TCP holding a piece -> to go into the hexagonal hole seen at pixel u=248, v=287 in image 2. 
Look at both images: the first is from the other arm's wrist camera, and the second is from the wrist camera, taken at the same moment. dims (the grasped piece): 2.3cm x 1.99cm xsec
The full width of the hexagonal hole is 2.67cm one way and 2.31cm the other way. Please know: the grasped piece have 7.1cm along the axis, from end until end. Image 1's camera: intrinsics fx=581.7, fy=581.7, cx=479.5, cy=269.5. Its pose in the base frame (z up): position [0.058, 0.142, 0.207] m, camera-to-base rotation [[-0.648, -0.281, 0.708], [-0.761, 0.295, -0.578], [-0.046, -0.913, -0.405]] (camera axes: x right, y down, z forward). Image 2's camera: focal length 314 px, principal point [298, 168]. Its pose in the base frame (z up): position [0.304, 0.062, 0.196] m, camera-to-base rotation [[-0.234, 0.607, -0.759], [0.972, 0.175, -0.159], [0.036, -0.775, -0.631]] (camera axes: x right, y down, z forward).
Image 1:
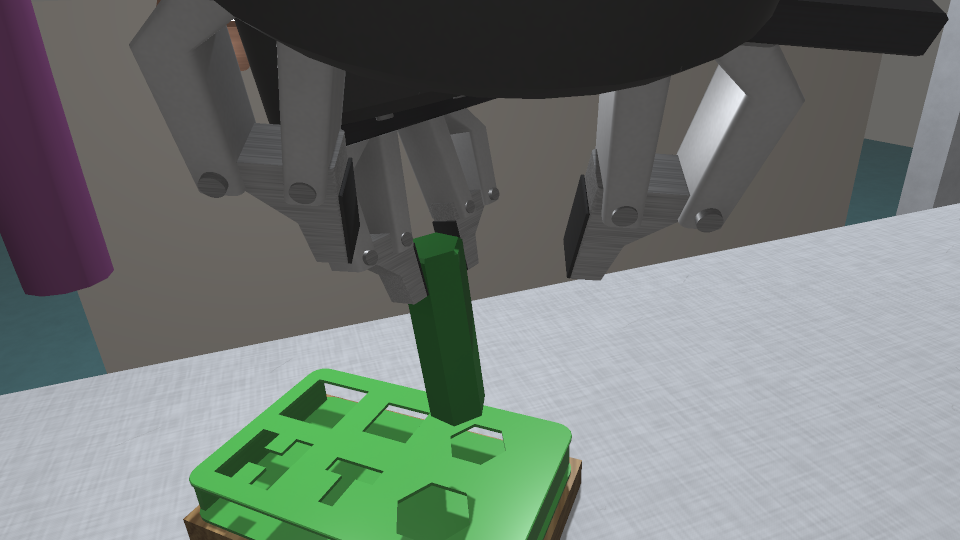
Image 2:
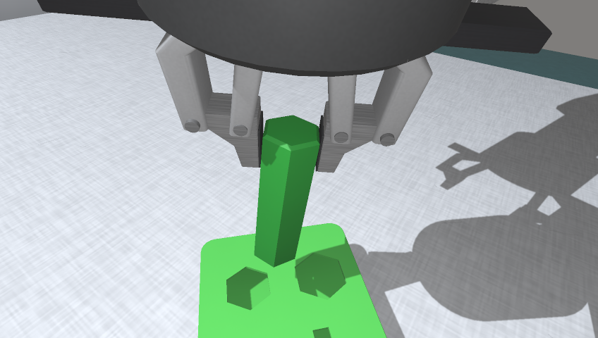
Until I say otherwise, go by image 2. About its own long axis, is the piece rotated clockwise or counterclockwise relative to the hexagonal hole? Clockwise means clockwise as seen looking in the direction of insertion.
clockwise

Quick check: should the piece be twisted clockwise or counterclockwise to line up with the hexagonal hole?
counterclockwise

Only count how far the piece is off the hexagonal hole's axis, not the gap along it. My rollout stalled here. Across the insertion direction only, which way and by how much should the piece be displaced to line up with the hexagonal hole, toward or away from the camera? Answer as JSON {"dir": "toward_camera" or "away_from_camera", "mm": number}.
{"dir": "toward_camera", "mm": 1.4}

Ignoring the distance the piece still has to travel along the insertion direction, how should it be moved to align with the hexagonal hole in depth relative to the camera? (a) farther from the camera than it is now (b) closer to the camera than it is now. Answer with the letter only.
b

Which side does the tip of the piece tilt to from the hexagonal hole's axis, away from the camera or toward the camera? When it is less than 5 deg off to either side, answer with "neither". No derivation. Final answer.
neither

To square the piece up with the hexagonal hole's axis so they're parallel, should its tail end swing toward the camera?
no

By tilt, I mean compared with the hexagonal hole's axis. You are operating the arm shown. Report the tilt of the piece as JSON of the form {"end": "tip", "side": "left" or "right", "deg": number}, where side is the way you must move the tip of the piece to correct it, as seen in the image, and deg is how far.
{"end": "tip", "side": "right", "deg": 5.4}

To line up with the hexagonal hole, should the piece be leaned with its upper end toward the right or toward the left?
Its upper end should be leaned toward the left.
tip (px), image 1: [458, 407]
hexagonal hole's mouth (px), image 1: [477, 443]
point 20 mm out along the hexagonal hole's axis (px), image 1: [475, 405]
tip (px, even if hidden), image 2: [275, 248]
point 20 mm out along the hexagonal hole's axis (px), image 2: [245, 266]
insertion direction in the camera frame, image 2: [-0.04, 0.78, 0.63]
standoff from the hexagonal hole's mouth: 3.02 cm
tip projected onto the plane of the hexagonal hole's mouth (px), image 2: [275, 281]
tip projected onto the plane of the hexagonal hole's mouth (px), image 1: [463, 467]

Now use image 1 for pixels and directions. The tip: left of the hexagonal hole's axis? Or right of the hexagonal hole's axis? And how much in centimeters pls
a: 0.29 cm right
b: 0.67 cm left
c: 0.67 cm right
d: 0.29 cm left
b

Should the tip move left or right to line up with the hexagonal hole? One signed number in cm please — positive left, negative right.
-0.67
